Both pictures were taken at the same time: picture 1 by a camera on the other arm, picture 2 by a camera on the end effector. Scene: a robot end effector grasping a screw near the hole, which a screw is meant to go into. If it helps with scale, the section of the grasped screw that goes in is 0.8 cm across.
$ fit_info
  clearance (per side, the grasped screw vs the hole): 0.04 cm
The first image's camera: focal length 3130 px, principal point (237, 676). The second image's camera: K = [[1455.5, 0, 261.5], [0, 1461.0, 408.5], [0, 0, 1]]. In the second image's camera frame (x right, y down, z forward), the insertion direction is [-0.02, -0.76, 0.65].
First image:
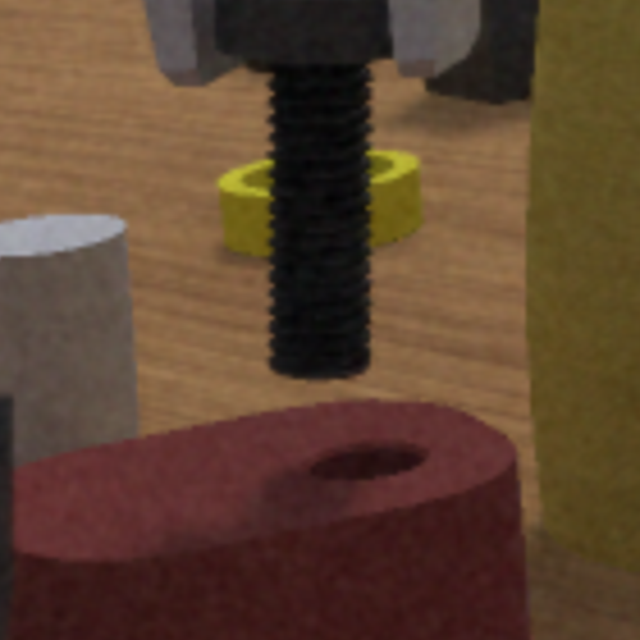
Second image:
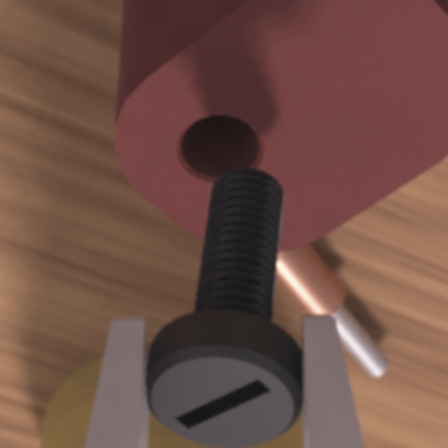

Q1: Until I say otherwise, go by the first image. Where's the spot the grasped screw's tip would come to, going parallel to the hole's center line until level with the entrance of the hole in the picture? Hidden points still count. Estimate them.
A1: (329, 459)

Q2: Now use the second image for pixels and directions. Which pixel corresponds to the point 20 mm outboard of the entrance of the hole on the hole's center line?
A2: (220, 277)

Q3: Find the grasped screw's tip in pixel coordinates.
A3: (248, 193)

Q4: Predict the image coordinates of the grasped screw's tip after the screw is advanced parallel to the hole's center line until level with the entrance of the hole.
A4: (247, 149)

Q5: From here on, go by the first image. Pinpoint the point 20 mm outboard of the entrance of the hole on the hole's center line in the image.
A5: (339, 197)

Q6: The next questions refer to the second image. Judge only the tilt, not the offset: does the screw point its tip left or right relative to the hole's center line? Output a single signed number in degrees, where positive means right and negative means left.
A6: 6

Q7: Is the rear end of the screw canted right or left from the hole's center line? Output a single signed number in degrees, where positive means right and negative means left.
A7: -6

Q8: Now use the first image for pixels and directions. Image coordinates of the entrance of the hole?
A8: (365, 460)

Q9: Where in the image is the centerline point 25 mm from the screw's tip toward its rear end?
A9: (320, 29)

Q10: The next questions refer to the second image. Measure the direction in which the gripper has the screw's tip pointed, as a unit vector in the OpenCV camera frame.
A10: [0.08, -0.78, 0.62]

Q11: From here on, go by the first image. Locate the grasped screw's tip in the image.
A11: (319, 367)

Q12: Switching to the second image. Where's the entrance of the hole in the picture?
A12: (220, 149)

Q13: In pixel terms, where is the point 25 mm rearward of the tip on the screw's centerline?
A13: (226, 371)

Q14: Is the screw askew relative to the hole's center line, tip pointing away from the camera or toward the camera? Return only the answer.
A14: toward

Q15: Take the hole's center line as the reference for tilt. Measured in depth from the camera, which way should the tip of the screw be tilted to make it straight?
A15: Away from the camera

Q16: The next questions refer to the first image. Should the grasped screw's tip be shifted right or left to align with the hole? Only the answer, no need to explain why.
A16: right

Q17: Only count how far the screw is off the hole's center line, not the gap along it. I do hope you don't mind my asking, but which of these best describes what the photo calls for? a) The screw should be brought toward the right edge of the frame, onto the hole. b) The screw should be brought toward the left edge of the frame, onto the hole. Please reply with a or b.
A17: a
